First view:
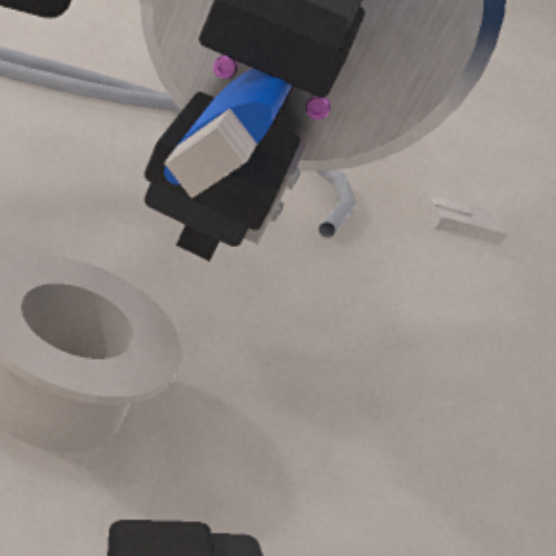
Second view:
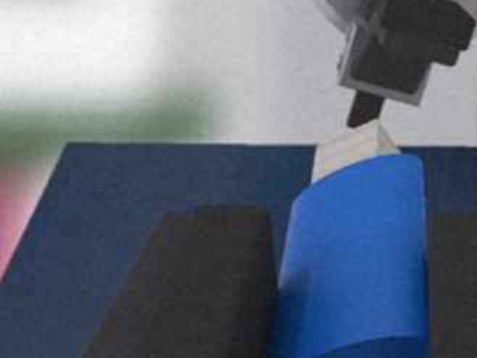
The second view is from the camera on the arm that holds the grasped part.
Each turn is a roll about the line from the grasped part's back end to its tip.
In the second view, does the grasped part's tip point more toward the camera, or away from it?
Away
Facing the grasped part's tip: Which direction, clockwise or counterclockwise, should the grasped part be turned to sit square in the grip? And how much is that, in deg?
29.4 deg counterclockwise
